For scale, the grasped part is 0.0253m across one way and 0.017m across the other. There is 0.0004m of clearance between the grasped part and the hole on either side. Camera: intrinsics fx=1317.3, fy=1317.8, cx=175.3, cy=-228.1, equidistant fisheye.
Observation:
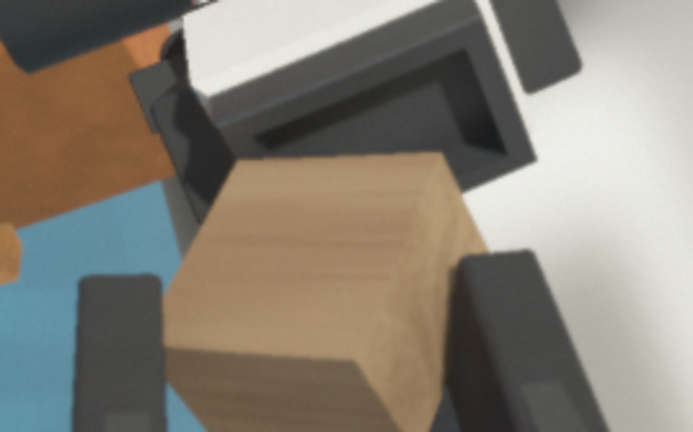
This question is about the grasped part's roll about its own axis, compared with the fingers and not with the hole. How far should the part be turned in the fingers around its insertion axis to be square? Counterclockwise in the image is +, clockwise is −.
-29°
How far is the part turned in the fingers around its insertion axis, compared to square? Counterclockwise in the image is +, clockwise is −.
29°
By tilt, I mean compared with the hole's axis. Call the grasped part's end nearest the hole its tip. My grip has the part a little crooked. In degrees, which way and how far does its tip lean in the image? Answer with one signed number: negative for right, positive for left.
-31°
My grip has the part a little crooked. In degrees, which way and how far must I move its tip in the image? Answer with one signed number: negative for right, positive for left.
31°
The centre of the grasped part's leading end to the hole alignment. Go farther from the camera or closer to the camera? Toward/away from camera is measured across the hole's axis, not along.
closer
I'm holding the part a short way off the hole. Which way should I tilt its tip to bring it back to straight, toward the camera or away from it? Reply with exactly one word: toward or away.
away
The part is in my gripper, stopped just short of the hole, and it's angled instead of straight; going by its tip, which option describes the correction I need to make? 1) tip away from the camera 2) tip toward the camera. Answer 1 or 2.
1
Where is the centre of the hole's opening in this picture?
(383, 147)
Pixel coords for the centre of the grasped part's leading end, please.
(364, 208)
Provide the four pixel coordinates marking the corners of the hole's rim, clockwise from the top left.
(251, 136), (465, 47), (508, 156), (307, 239)
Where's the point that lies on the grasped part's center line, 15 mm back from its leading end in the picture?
(316, 314)
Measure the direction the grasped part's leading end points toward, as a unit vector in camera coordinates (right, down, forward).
[0.42, -0.53, 0.74]
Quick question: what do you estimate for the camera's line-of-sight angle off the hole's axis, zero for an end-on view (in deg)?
40
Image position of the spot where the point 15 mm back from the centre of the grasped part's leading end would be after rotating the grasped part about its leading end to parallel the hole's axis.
(390, 301)
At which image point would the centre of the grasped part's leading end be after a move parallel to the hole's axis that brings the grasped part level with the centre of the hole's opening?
(351, 162)
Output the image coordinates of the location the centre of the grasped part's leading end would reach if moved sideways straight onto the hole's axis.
(398, 193)
